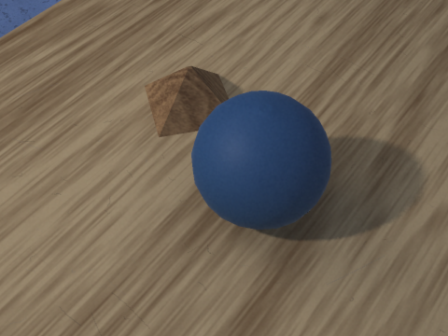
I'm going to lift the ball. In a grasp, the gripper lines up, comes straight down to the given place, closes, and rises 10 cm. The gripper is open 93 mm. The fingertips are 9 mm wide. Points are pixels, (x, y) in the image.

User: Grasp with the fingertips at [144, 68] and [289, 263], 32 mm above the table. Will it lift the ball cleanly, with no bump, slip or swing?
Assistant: No
